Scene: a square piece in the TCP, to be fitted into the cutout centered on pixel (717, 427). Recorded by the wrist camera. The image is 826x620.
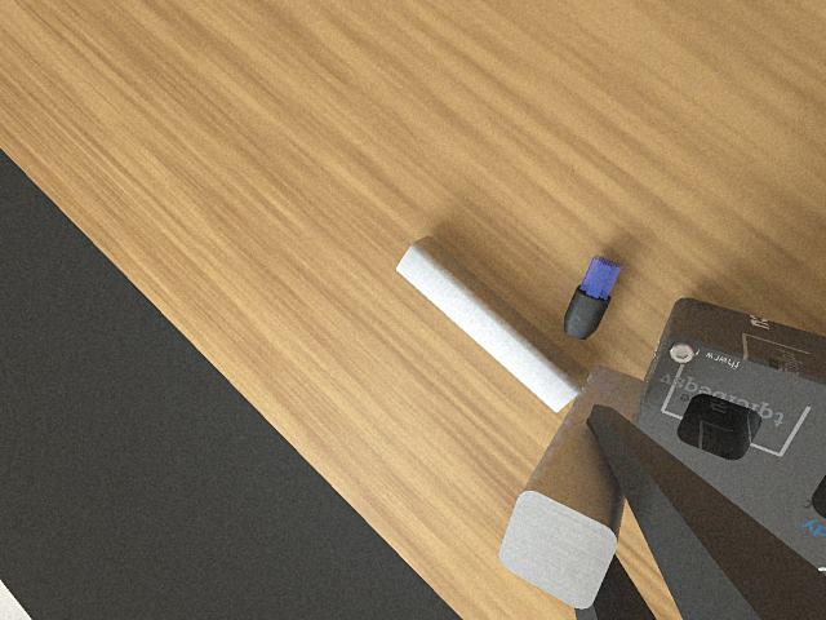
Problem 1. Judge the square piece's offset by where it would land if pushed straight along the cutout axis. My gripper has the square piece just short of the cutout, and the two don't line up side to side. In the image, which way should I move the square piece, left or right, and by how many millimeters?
Right, 34 mm
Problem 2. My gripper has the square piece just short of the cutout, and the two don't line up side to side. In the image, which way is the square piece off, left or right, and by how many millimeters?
Left, 34 mm
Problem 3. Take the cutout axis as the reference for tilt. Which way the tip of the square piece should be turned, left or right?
It should be turned to the right.
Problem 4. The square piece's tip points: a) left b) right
a
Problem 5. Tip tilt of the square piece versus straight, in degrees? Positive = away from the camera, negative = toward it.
+11°
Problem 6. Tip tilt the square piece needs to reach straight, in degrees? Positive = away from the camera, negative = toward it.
-11°
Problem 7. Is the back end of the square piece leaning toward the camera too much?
Yes
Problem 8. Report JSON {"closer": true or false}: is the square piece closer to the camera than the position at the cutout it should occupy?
{"closer": true}
